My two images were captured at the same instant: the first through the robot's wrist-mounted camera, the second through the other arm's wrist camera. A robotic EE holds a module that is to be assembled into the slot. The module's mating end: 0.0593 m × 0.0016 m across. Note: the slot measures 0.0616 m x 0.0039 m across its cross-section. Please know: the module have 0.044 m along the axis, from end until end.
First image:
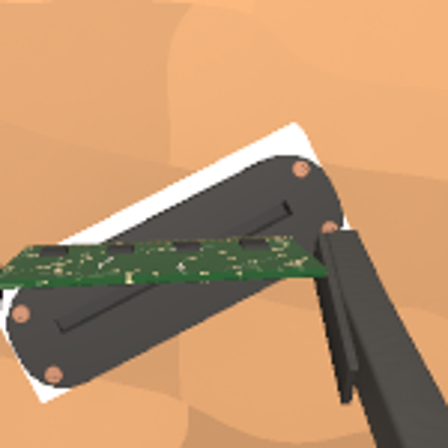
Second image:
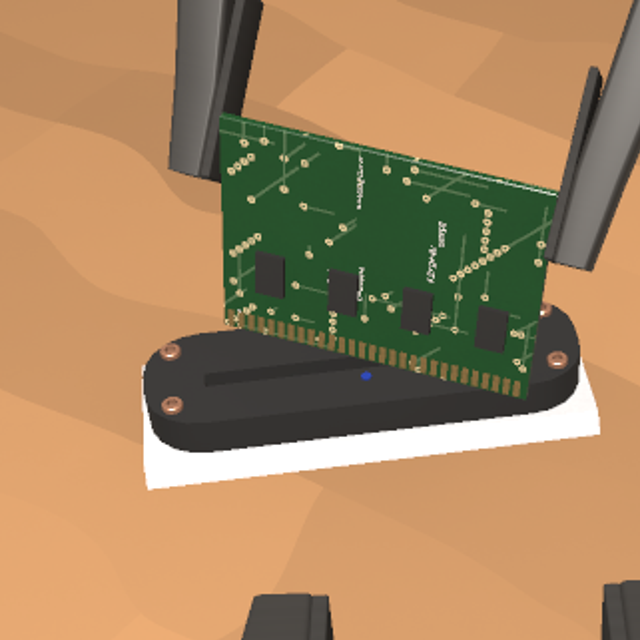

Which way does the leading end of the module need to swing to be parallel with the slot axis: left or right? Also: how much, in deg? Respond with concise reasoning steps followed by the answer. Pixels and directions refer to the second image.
Leading end at [374, 359]
30 mm back along its center line: [383, 223]
If it were straight, that would be at [362, 224]
The difference has a component of 20.1 px right
At about 5.76 px/mm, that's 20.1 / 5.76 = 3.5 mm
Its tail end leans asin(3.5 / 30) = 7° that way, so its leading end points left
Answer: 7° right
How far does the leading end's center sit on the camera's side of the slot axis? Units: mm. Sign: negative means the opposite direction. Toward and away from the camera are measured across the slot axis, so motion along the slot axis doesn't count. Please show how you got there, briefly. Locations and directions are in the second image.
Leading end at [374, 359], slot at [363, 361]
Gap along the axis ≈ 6.2 mm
Pushed straight in, it lands at [376, 385]
Its miss has a component of 24.9 px closer to the camera
Scale that way ≈ 3.31 px/mm
Offset = 24.9 / 3.31 = 7.5 mm
Answer: 7.5
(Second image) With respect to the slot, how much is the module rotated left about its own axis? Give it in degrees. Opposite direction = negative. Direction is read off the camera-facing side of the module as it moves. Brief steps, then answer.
Across its leading end, its midline runs from [230, 323] to [521, 396]
Matched to the slot, that would run from [220, 363] to [524, 356]
So it's rolled about 25° left
Answer: 25
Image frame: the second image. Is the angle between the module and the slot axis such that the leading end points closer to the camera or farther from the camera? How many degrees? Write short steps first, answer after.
If it were straight, the module would be seen about 51° from end-on
It's seen about 52° from end-on
Its tail end leans 52 - 51 = 1° farther from the camera, so its leading end points closer to the camera
Answer: 1° closer
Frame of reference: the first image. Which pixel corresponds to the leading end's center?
[157, 244]
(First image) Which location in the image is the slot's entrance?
[175, 267]
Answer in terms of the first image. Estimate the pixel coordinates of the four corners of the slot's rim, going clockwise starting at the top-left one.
[54, 320], [286, 200], [293, 214], [62, 334]
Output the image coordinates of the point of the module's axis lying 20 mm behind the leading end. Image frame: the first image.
[157, 257]
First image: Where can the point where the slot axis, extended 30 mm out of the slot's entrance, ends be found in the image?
[194, 284]
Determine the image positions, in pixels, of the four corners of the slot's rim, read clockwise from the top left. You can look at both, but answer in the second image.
[204, 373], [518, 337], [521, 349], [204, 386]
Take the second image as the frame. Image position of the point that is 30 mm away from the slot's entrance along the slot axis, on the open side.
[351, 230]
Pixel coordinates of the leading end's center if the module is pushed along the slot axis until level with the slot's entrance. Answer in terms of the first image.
[154, 241]
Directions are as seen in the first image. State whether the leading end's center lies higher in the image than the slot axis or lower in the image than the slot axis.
Higher
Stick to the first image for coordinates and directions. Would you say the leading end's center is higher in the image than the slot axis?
Yes
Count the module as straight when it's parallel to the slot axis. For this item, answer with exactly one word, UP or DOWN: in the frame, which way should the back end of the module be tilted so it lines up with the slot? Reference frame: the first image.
UP
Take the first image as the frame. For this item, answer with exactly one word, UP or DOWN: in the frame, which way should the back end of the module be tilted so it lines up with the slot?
UP
